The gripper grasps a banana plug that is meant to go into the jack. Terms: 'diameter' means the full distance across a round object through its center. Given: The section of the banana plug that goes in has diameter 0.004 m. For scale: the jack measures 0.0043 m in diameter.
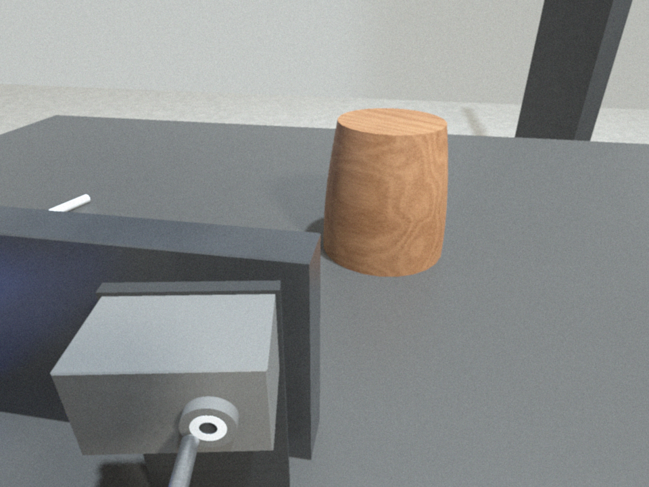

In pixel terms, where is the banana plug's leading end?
[191, 438]

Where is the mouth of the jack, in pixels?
[208, 428]

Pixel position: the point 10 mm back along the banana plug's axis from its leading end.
[180, 480]

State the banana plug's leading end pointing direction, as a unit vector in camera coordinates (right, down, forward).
[-0.04, -0.49, 0.87]

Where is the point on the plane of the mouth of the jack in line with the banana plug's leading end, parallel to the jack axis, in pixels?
[193, 428]

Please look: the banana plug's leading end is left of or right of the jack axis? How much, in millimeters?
left, 3.2 mm

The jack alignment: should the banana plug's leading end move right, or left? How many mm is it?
right, 3.2 mm
